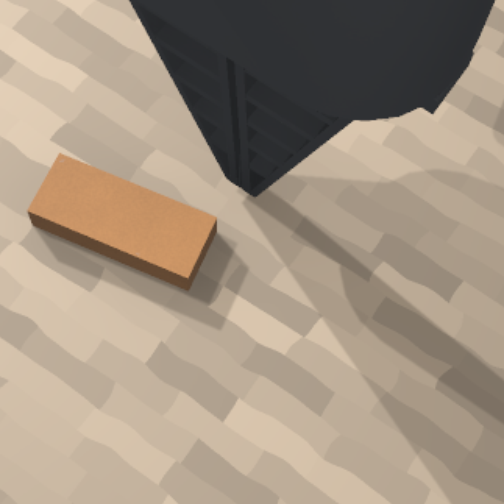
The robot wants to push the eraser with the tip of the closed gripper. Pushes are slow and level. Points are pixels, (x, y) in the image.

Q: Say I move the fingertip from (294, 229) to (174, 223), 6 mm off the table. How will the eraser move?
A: It slides along with almost no turn.
